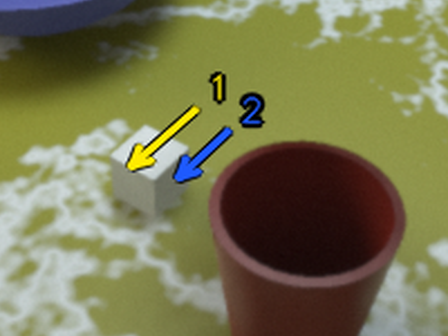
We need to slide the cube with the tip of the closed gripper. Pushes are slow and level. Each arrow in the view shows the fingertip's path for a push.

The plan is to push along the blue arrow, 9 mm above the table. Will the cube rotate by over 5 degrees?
Yes.
